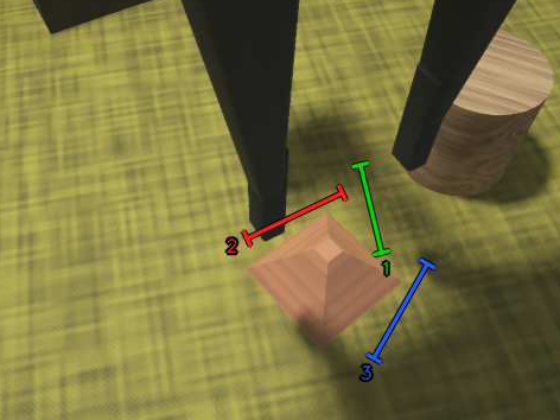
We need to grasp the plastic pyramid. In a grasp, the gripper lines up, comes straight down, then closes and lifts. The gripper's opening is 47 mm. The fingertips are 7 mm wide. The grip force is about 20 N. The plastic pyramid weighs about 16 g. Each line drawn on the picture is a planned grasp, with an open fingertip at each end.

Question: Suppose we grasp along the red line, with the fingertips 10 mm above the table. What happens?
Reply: The fingers miss it, and close on air.
